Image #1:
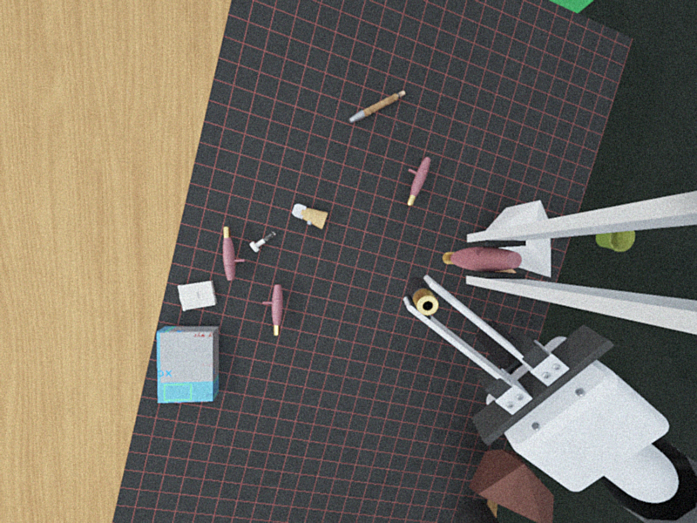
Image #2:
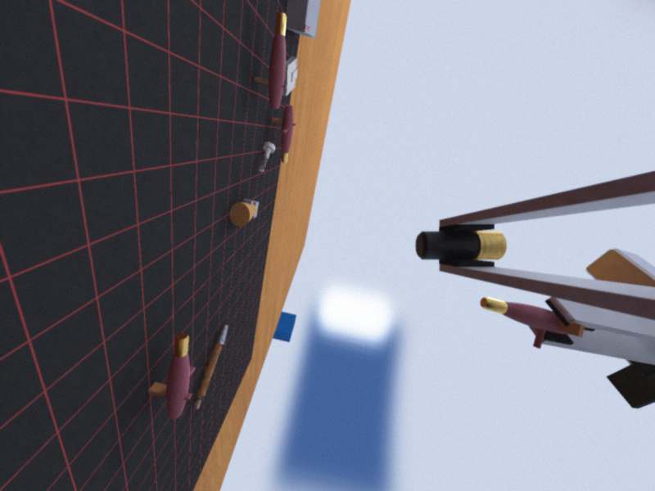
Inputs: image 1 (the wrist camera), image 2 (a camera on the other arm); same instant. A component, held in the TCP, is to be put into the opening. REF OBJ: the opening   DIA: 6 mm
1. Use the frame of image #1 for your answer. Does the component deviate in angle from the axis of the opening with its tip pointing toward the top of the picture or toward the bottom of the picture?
Down
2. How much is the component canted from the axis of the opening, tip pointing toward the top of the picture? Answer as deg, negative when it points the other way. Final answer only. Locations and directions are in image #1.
-15
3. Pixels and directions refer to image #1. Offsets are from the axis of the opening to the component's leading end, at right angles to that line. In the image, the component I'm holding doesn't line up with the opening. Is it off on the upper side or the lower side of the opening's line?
upper
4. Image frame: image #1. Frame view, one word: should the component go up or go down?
down
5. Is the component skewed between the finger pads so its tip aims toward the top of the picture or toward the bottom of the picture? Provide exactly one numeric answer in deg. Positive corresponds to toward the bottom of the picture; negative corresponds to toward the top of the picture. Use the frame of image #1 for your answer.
-1
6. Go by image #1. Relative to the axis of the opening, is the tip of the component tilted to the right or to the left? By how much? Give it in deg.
Left, 7 deg
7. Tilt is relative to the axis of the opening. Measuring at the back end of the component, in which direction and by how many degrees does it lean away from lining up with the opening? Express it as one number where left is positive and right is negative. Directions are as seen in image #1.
-7°
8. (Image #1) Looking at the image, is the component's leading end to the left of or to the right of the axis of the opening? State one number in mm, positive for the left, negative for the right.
-7.2
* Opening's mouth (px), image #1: x=427, y=305
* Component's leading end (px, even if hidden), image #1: x=447, y=258
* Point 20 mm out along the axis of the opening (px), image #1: x=438, y=324
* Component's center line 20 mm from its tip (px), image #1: x=467, y=258
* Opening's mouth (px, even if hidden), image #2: x=497, y=245
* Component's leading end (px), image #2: x=483, y=302
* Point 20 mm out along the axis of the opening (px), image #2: x=545, y=245
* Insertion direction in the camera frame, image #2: [-1.00, 0.00, -0.01]
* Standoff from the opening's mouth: 1.6 mm
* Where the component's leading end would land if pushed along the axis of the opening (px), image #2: x=480, y=302
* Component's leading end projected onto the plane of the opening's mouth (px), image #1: x=446, y=257
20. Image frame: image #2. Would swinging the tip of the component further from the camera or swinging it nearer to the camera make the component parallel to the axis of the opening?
Further
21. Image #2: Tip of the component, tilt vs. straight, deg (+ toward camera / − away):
6°
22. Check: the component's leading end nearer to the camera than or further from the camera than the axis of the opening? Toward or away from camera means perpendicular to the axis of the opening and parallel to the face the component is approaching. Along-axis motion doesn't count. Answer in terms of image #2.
Further
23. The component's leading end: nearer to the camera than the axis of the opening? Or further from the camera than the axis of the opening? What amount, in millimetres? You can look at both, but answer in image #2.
Further, 15.0 mm
